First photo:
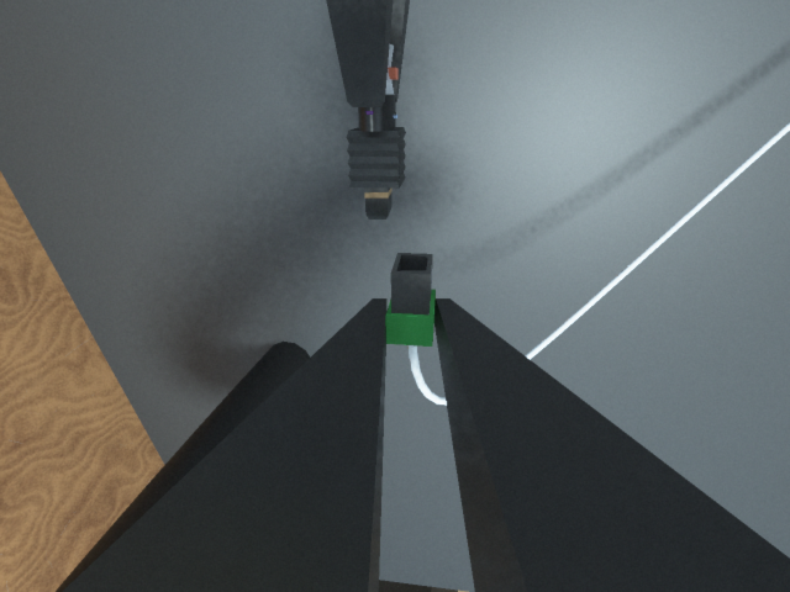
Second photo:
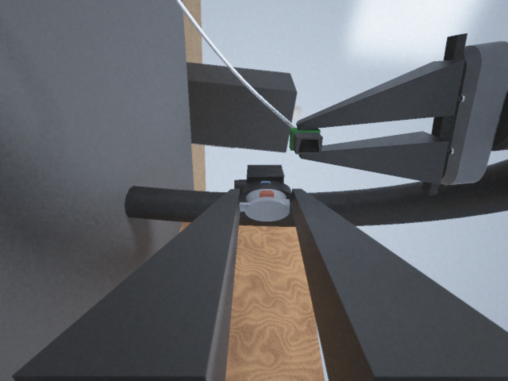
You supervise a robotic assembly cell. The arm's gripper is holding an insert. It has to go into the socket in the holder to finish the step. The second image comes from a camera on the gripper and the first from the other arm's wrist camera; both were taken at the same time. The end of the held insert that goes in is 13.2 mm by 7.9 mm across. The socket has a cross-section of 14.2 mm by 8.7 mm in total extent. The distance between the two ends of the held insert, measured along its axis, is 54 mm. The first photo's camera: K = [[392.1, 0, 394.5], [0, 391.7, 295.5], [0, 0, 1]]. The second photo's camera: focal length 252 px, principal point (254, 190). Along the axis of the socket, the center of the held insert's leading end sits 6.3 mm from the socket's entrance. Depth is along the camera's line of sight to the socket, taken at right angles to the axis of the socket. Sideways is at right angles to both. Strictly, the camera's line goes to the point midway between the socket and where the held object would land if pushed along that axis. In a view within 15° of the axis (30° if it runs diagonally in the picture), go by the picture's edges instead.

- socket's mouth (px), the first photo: (413, 262)
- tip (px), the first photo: (379, 216)
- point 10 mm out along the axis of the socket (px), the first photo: (413, 231)
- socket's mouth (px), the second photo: (309, 145)
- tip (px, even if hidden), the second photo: (263, 170)
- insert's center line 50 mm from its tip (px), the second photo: (266, 207)
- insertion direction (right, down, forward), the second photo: [0.00, -0.42, 0.91]
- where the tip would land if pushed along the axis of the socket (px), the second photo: (263, 167)
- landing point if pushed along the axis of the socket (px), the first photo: (380, 232)

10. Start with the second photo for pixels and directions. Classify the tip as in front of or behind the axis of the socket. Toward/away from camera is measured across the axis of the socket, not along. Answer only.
behind

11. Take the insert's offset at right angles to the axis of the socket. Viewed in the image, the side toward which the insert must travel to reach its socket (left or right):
Right

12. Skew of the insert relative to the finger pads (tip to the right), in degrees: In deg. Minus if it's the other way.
0

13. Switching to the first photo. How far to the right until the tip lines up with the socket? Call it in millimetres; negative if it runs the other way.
+11.3

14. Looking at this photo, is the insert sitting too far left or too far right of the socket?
It's sitting too far left.
